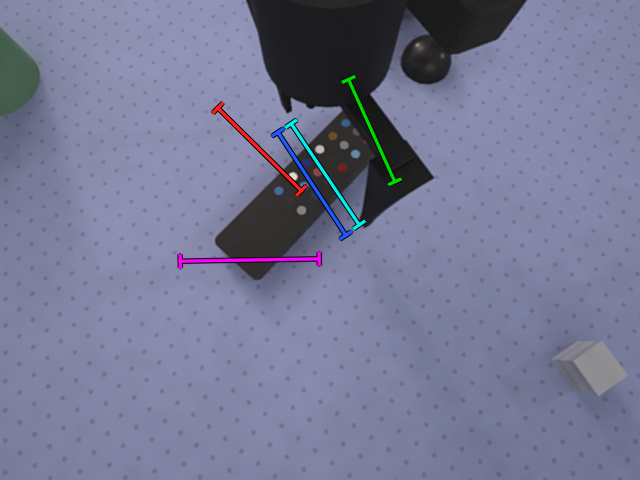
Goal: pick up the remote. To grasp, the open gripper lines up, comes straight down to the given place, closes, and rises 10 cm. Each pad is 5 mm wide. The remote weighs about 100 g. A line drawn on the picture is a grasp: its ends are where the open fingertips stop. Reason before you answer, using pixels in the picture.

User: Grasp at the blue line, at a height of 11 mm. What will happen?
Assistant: Open fingertips: (277, 132) and (345, 235)
Way in: clear.
The fingers overlap it by 7 mm from their tips.
Width at the pads: 46 mm
Once gripped, the pads press on it about 15° from head-on.
Weight: about 100 g
Center of mass: (307, 187), 4 mm horizontally from the middle of where it's gripped
The pads can hold that.
Answer: It's held firmly, and lifts cleanly.
